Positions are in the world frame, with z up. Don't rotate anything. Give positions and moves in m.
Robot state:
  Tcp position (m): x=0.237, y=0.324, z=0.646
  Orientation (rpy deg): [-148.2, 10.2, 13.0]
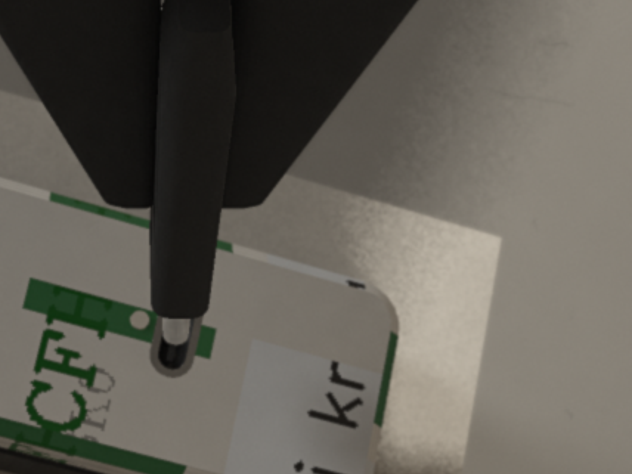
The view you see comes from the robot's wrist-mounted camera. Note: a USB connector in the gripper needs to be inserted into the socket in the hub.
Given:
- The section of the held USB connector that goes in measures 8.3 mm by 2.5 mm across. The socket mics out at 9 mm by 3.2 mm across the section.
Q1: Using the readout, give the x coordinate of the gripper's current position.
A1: 0.237 m

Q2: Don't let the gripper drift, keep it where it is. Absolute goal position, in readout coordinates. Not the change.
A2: x=0.237, y=0.324, z=0.646
